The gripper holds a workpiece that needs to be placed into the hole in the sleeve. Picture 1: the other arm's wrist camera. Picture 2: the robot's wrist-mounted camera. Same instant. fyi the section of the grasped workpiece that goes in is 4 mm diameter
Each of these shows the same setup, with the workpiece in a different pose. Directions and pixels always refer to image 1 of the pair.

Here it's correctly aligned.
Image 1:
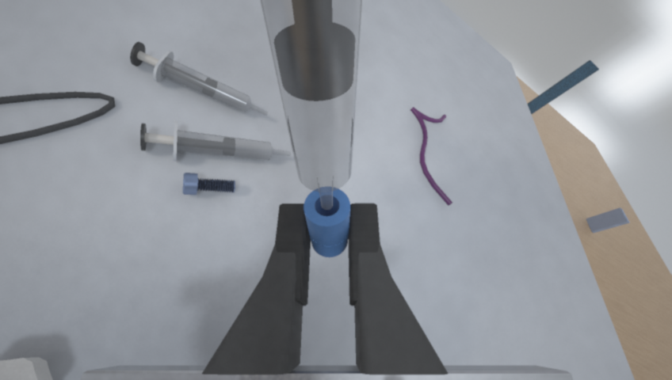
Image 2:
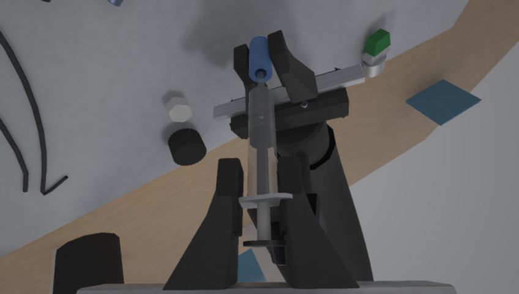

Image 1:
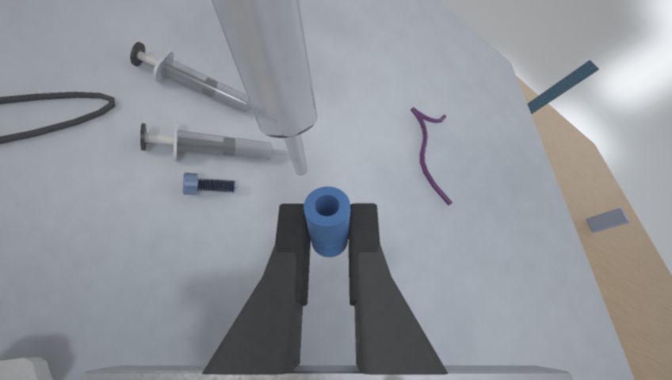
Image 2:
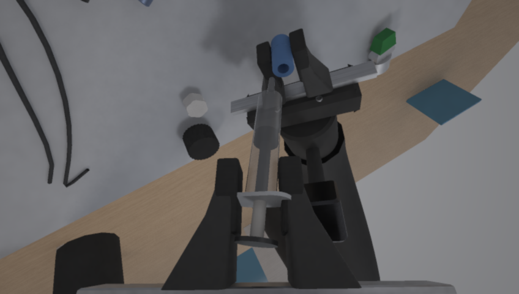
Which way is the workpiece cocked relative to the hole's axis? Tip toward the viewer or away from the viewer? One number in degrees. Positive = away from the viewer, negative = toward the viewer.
-7
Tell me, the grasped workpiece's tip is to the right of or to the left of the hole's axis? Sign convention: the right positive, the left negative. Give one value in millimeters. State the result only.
-5.5
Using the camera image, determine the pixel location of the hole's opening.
(327,205)
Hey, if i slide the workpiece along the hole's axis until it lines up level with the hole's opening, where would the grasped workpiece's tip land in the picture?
(306,193)

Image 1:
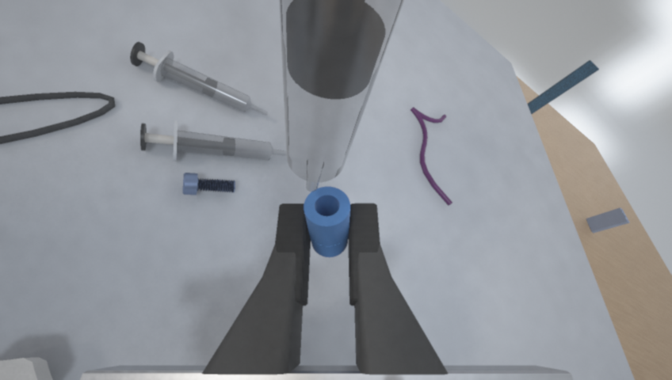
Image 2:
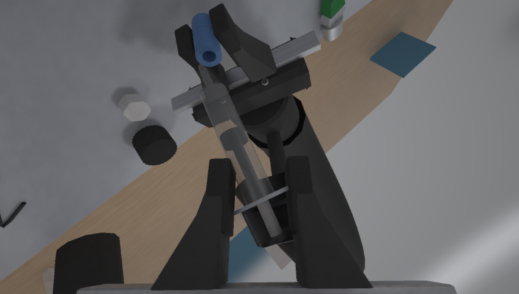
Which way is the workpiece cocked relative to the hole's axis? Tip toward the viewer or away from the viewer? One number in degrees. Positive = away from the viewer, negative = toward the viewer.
12
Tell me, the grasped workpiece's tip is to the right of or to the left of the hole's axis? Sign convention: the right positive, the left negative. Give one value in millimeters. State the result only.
-3.6
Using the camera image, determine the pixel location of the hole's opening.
(327,205)
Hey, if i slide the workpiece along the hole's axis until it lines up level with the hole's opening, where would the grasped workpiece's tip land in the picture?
(313,198)

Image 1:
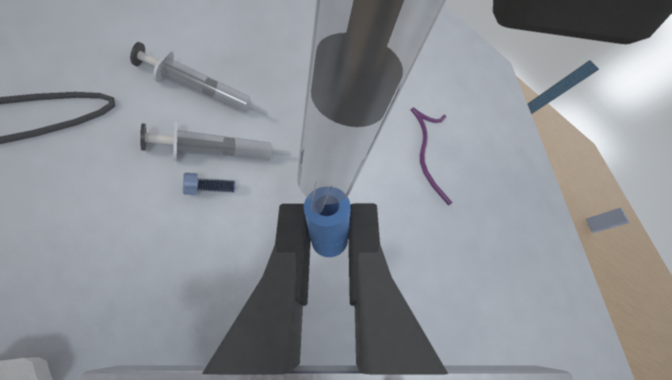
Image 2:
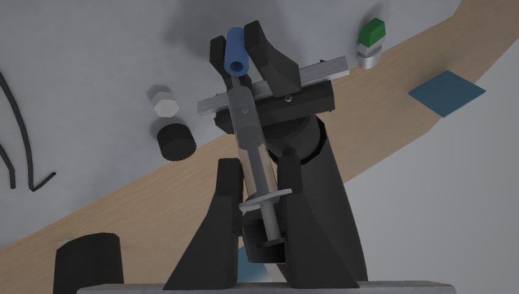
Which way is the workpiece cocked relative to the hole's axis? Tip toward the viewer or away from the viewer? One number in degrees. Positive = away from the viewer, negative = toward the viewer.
7
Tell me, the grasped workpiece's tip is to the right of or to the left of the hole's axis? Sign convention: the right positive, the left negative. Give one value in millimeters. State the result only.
-3.0
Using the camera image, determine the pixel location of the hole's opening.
(327,205)
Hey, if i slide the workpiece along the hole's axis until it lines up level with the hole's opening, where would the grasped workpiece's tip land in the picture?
(317,211)

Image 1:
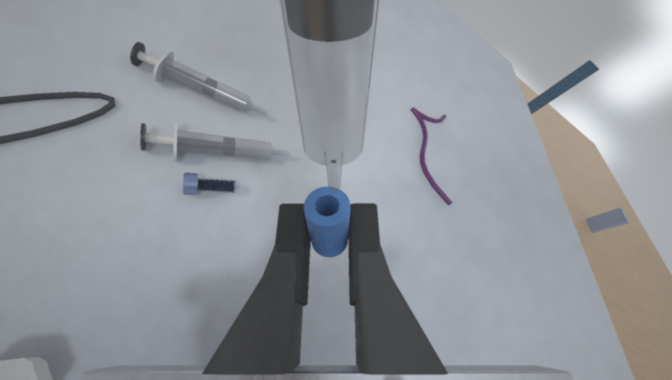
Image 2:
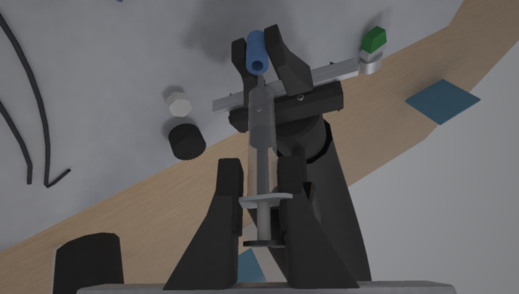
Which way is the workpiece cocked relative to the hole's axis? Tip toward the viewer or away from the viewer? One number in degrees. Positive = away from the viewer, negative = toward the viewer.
0
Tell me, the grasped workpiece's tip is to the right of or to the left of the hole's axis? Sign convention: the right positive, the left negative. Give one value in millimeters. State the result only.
2.2
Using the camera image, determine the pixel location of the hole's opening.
(327,205)
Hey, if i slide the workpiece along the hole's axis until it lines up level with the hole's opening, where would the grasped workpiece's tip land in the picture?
(334,203)

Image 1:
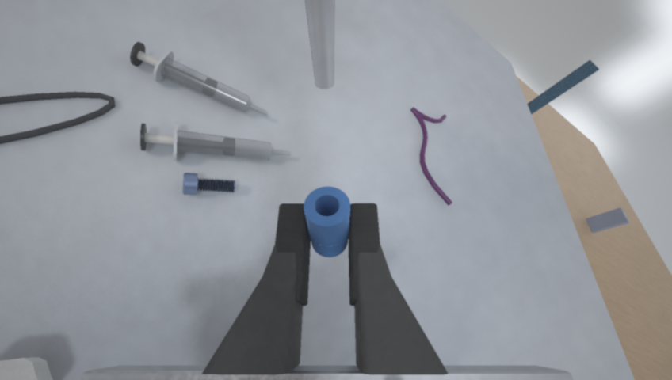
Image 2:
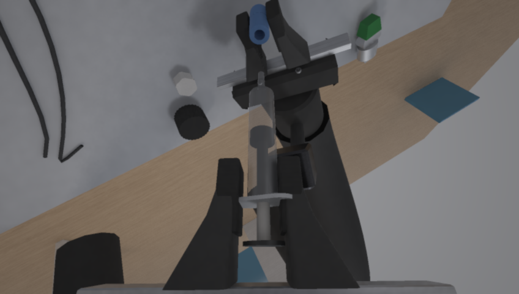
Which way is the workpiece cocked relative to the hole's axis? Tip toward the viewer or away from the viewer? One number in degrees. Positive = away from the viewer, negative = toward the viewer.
0
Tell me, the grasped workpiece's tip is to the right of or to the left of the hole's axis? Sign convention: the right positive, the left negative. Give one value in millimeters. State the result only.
1.1
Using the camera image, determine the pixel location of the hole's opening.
(327,205)
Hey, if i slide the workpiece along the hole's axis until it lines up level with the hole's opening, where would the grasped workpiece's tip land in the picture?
(330,201)
